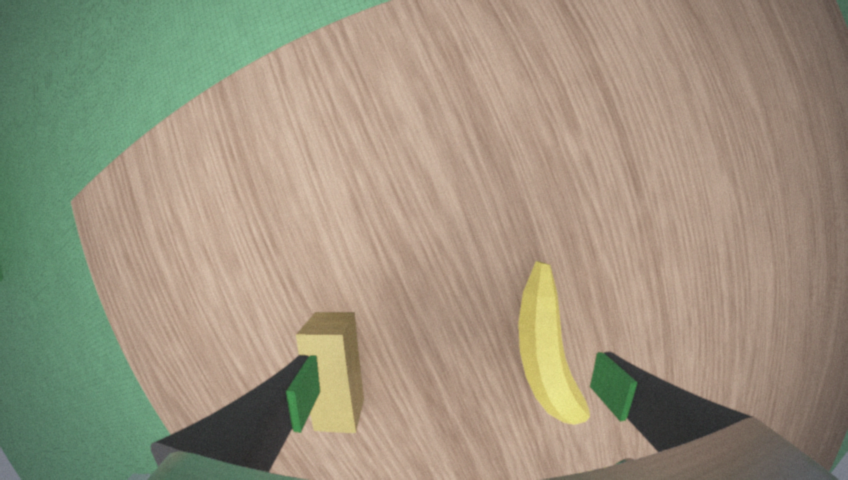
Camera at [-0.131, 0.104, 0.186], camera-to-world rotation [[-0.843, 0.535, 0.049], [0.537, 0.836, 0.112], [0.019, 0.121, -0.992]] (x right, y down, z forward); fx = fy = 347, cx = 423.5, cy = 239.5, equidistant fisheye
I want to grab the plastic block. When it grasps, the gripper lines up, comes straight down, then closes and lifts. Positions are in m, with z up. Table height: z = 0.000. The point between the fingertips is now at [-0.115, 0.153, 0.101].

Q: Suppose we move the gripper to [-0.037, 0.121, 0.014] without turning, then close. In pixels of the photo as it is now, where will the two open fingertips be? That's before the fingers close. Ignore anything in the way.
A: [228, 312] and [362, 323]

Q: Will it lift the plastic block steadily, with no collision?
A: No
